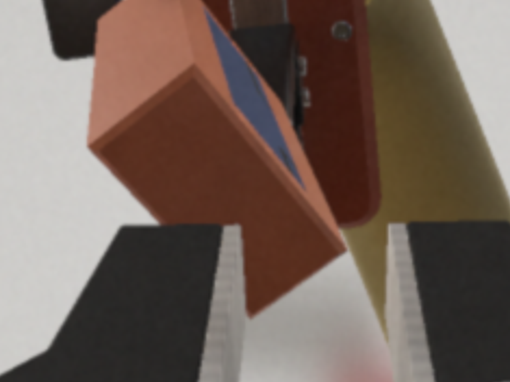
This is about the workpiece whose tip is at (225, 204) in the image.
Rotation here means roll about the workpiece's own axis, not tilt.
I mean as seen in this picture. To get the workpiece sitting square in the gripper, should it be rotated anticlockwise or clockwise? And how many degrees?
29° clockwise
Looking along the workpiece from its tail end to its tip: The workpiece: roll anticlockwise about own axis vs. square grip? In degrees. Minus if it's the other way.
-29
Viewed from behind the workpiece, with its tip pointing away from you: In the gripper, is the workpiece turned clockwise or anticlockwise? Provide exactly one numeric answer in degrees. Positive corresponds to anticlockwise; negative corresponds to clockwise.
-29
